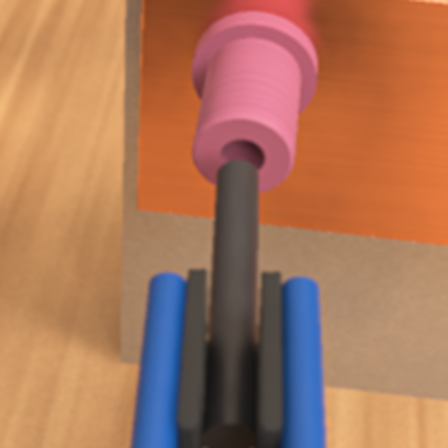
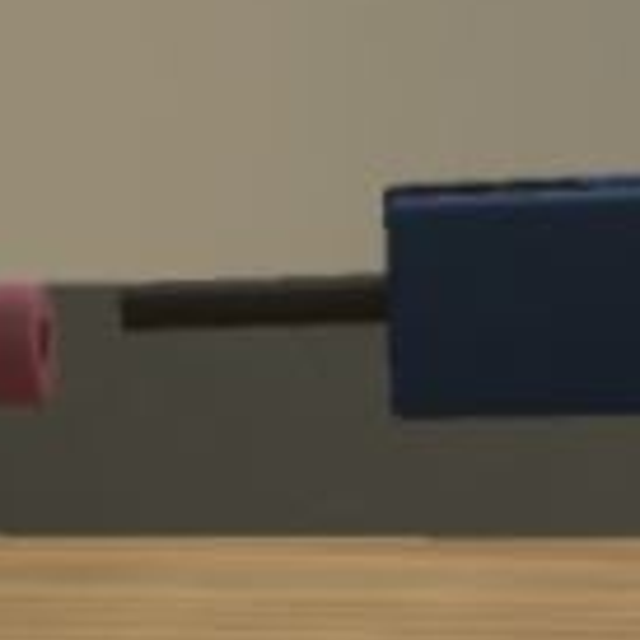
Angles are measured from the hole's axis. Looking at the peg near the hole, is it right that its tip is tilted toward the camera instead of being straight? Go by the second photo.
Yes
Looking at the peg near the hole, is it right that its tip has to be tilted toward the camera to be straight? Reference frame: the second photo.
No
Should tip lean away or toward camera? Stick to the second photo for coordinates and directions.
away
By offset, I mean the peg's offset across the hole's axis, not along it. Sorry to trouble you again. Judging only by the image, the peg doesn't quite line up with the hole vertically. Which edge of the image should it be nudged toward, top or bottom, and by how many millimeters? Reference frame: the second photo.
Bottom, 3.4 mm
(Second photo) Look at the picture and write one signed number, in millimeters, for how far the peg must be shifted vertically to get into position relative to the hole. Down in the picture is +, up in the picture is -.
+3.4 mm
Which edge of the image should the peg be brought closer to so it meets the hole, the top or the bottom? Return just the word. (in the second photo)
bottom
